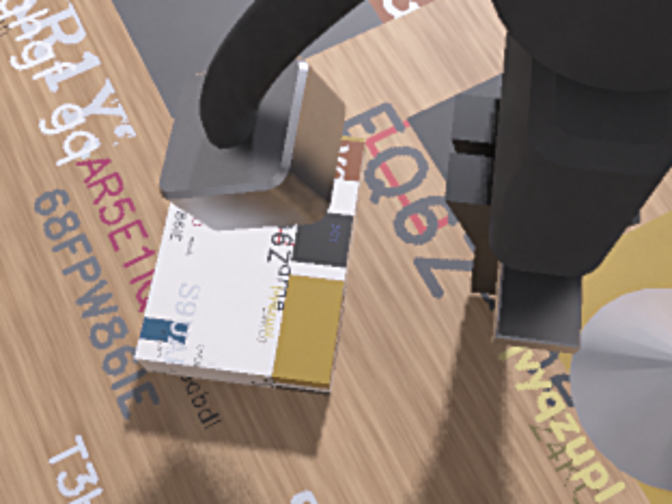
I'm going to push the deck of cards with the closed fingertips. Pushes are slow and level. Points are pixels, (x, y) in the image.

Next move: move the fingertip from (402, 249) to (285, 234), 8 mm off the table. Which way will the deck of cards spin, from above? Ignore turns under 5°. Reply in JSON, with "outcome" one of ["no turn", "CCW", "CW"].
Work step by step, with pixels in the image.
In the image, it goes mostly left.
The center of mass is at (258, 252).
The push's line passes above the center of mass.
Pushing left, above the center of mass, turns it counterclockwise.
Answer: {"outcome": "CCW"}
